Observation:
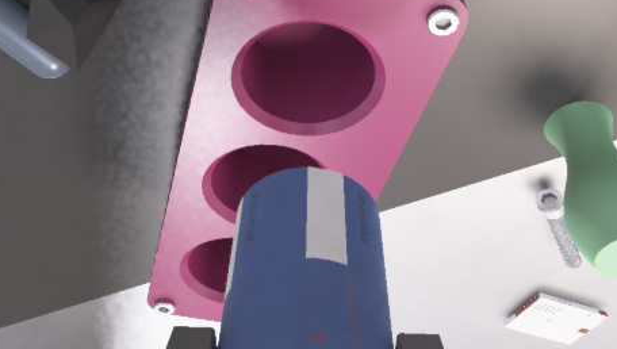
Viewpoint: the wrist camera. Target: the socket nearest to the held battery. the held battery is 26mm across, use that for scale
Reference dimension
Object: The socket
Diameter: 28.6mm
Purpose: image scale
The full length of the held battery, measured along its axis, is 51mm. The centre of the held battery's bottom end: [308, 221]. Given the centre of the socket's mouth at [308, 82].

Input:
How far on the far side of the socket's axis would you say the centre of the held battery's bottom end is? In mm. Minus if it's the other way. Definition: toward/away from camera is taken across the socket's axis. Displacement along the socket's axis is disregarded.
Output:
7
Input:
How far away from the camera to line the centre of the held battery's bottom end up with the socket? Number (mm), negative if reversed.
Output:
-7
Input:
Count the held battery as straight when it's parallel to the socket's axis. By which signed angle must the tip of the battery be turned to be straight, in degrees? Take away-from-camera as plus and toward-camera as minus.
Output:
-9°
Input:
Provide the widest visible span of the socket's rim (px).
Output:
135 px
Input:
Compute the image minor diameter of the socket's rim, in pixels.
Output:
101 px
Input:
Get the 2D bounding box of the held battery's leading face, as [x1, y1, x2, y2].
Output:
[237, 166, 379, 271]
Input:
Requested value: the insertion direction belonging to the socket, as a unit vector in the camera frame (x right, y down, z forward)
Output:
[0.02, -0.62, 0.78]
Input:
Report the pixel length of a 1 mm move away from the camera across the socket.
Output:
3.5
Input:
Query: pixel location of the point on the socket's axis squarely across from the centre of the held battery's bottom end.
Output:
[307, 198]
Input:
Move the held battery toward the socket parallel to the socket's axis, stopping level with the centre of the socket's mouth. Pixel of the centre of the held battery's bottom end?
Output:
[308, 104]
